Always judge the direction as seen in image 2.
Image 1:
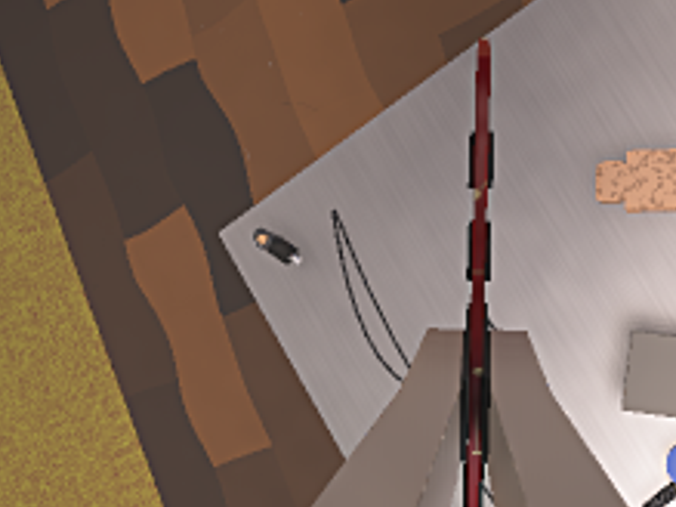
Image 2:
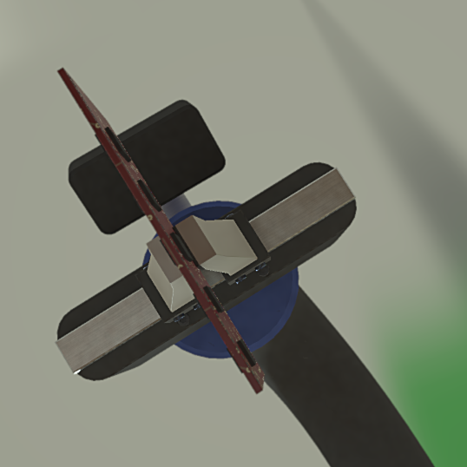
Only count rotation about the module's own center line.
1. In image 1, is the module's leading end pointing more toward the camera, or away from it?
away
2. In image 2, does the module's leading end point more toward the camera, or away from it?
toward
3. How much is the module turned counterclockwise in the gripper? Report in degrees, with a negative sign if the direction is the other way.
0
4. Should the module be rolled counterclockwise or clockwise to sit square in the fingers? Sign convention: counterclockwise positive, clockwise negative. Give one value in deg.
0
